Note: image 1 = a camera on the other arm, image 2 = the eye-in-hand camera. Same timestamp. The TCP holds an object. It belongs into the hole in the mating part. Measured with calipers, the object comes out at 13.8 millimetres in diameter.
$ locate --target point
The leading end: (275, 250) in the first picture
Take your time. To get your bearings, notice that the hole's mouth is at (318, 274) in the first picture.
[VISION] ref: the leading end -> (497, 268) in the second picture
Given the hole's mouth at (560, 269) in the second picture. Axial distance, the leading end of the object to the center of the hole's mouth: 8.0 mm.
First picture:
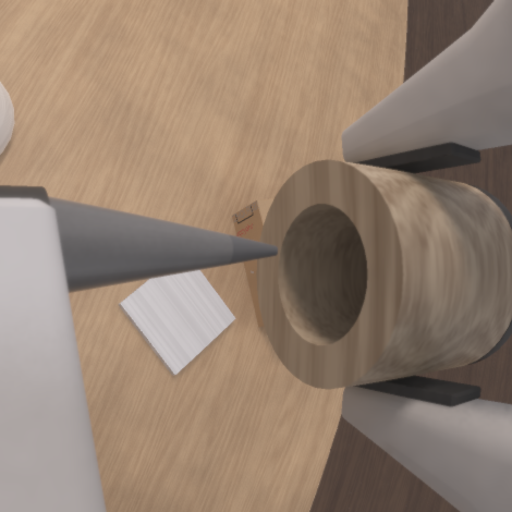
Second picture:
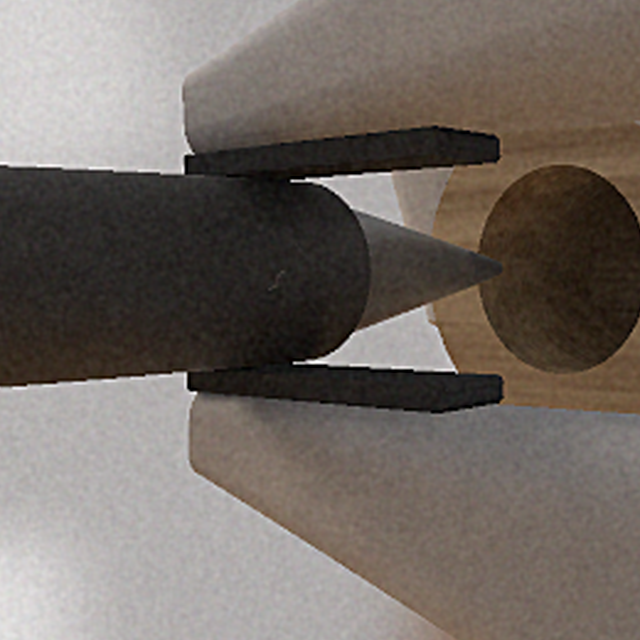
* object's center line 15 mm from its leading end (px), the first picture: (177, 248)
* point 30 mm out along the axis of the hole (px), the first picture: (124, 274)
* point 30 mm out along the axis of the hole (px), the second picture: (405, 271)
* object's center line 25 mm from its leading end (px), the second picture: (354, 270)
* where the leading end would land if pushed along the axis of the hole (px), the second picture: (533, 267)
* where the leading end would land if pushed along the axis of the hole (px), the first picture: (319, 252)
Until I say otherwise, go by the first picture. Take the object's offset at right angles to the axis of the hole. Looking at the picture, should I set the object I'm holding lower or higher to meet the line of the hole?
lower
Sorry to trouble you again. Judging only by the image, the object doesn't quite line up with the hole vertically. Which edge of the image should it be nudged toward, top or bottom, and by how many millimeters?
Bottom, 3.2 mm
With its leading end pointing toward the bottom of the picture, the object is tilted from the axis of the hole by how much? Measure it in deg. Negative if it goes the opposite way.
0
